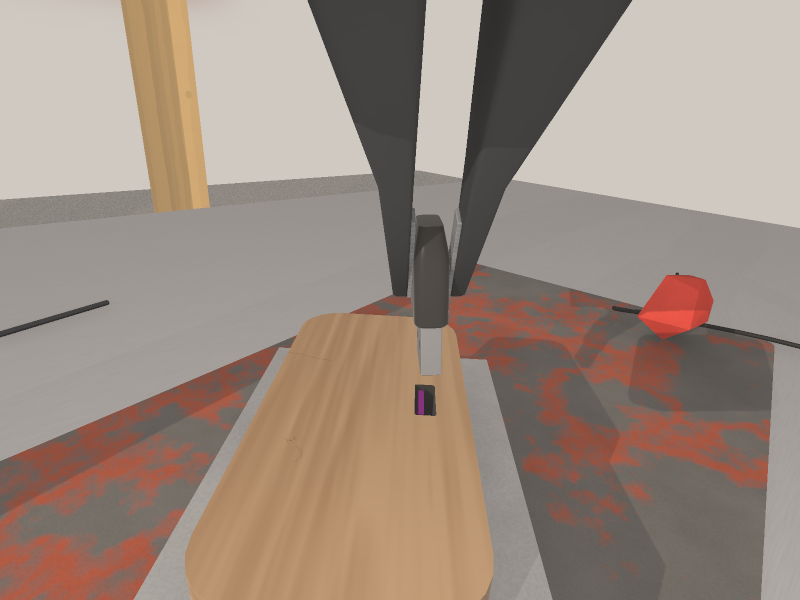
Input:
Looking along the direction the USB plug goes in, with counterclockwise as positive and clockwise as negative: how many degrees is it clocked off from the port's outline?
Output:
4°
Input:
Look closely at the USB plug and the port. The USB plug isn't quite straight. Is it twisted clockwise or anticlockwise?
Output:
anticlockwise
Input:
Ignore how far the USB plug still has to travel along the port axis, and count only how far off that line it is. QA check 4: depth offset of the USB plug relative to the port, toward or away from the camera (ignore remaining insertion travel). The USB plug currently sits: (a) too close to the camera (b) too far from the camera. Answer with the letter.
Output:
a
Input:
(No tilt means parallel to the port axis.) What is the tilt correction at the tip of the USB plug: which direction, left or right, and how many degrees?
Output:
Left, 4°
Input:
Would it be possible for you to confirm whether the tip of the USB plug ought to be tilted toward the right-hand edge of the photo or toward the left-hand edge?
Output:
It ought to be tilted toward the left-hand edge.
